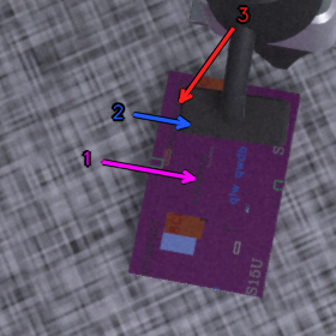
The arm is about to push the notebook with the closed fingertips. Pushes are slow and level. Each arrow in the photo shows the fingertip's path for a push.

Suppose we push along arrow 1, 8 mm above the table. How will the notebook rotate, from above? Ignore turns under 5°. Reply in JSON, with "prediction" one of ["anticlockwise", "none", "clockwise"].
{"prediction": "none"}
